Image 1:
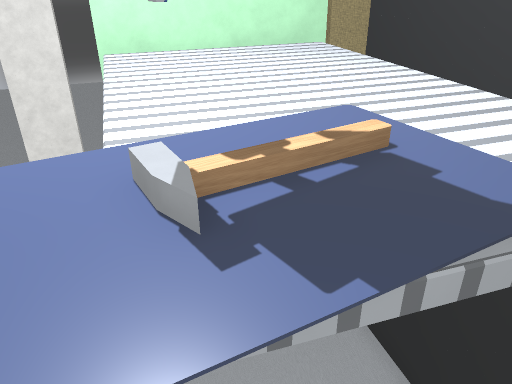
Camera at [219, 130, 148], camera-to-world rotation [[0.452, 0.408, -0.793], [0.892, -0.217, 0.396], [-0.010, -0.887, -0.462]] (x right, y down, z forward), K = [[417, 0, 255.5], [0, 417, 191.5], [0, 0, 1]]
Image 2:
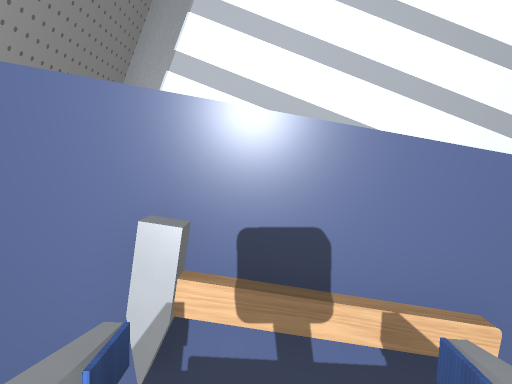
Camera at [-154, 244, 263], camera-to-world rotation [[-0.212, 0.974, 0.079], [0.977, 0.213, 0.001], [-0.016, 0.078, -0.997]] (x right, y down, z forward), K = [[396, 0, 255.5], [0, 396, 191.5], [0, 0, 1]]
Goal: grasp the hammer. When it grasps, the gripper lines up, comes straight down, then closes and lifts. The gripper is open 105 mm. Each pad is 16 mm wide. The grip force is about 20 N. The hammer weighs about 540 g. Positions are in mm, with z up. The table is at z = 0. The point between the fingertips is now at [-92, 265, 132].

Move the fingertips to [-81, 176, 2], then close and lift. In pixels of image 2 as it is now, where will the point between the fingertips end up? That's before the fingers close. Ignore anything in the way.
[140, 246]

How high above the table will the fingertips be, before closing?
2 mm

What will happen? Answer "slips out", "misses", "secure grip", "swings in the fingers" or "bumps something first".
secure grip

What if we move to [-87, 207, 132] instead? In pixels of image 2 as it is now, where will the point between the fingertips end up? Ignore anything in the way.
[116, 329]

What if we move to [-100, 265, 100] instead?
[283, 296]

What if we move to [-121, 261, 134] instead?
[289, 269]

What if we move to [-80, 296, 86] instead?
[338, 342]
